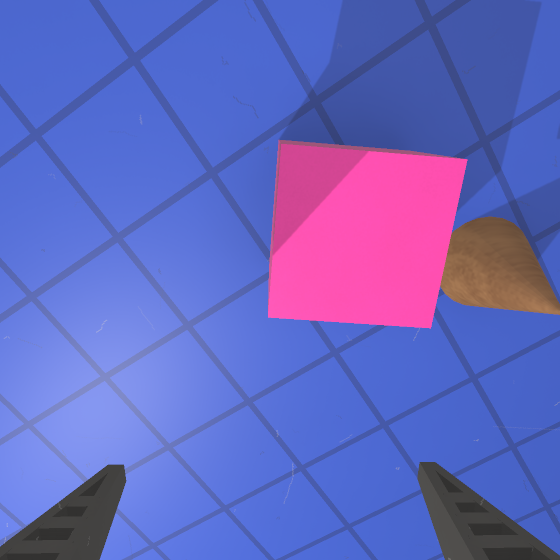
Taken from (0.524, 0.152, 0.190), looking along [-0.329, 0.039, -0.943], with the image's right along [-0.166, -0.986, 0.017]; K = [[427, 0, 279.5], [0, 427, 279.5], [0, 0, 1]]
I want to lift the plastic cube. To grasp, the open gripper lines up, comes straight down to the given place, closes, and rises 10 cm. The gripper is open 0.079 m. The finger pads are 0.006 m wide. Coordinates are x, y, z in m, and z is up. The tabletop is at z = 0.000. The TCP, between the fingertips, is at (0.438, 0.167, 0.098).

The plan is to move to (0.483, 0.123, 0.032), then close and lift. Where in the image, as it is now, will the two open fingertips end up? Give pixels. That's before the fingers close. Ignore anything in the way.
(261, 227) and (469, 228)

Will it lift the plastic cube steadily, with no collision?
Yes.

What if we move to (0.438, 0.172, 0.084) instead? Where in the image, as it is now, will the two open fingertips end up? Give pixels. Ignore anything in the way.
(123, 439) and (385, 437)

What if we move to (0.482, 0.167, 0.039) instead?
(143, 256) and (359, 256)

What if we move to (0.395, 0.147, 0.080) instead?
(236, 522) and (466, 520)

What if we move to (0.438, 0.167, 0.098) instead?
(126, 470) and (417, 467)

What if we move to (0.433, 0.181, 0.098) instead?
(79, 494) and (367, 491)

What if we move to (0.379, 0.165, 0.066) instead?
(201, 527) and (405, 525)

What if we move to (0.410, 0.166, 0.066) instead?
(178, 467) and (396, 465)
